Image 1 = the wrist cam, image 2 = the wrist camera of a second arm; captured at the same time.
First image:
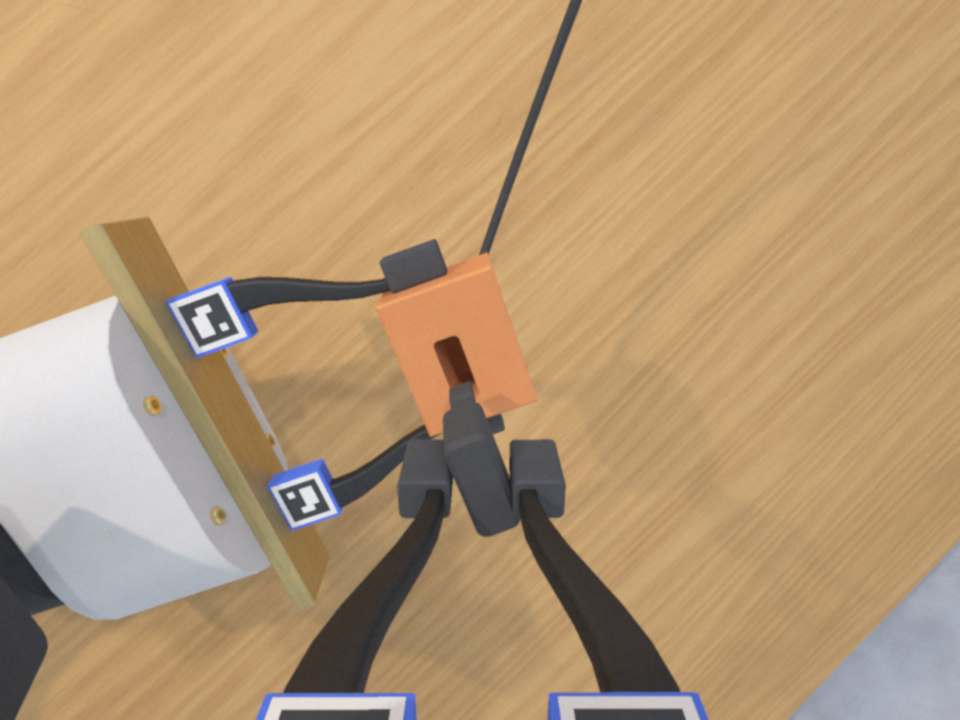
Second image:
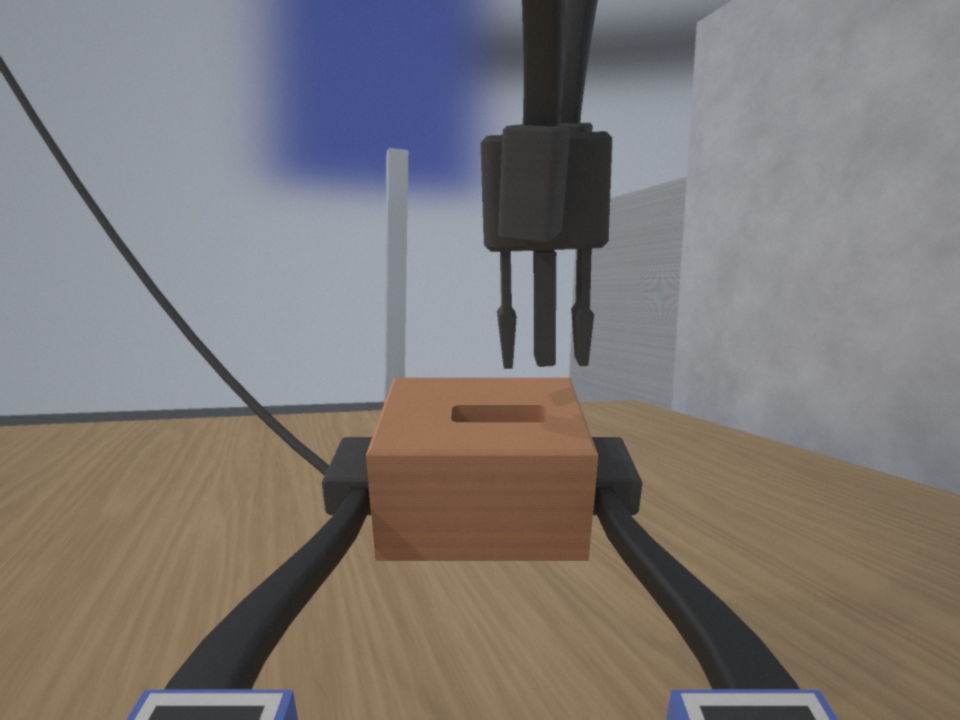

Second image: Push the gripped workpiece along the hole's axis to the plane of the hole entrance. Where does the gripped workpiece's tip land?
(542, 411)
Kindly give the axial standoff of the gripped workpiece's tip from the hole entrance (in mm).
10 mm
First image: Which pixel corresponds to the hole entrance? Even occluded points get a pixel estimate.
(456, 369)
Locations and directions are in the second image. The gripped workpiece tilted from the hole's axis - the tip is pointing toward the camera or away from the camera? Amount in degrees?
toward, 3 degrees
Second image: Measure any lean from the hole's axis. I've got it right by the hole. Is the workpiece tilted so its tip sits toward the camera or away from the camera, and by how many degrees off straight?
Tip toward the camera, 3°
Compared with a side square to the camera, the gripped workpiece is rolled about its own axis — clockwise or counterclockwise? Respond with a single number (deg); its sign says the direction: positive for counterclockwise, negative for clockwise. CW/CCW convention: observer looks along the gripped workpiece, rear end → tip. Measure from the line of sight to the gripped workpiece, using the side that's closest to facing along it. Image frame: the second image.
7
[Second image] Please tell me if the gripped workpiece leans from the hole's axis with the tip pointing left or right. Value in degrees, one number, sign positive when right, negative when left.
2
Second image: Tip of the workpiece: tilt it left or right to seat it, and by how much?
Left by 2°
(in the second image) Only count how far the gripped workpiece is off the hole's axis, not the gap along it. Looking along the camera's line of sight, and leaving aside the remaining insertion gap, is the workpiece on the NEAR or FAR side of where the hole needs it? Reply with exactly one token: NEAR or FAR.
FAR
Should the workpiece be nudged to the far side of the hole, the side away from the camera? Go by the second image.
No
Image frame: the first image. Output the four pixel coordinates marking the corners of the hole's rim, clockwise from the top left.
(431, 342), (457, 334), (480, 395), (456, 404)
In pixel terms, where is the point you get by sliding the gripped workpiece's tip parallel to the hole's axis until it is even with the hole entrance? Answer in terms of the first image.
(469, 395)
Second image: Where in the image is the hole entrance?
(499, 413)
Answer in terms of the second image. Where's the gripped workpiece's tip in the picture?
(544, 362)
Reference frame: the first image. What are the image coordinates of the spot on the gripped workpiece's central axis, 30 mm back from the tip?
(479, 465)
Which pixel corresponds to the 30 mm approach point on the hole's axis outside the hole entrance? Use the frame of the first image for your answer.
(456, 417)
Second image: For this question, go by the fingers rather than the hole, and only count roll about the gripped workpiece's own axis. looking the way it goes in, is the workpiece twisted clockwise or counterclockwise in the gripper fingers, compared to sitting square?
counterclockwise
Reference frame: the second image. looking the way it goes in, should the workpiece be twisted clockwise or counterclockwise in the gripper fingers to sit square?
clockwise
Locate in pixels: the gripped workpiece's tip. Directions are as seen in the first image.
(470, 411)
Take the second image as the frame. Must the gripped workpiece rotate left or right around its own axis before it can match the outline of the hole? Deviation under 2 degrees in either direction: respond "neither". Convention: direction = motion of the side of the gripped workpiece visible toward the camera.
neither
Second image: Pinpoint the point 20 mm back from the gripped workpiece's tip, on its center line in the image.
(544, 254)
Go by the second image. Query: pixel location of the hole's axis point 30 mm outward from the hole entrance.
(501, 258)
